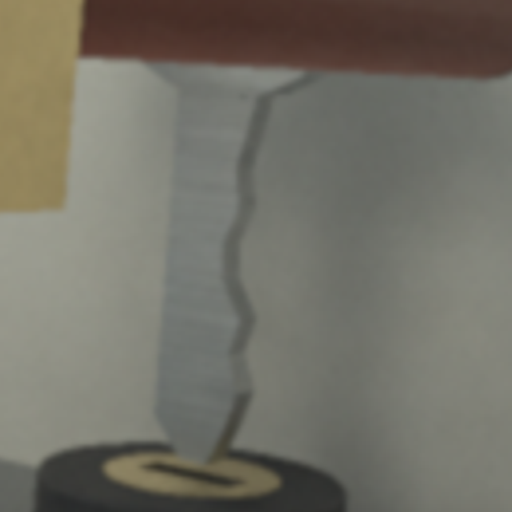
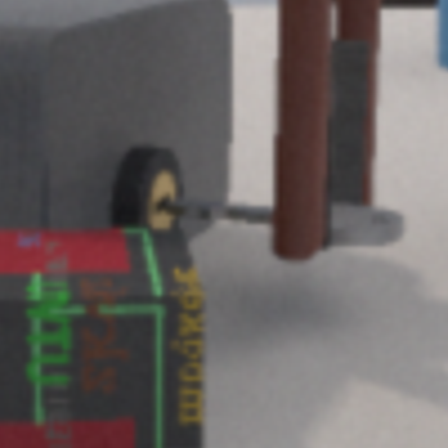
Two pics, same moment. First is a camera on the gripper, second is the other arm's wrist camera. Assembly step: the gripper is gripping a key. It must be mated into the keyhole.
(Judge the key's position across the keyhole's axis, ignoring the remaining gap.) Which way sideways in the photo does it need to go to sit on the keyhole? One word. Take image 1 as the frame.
left
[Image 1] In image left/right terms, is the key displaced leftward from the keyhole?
No
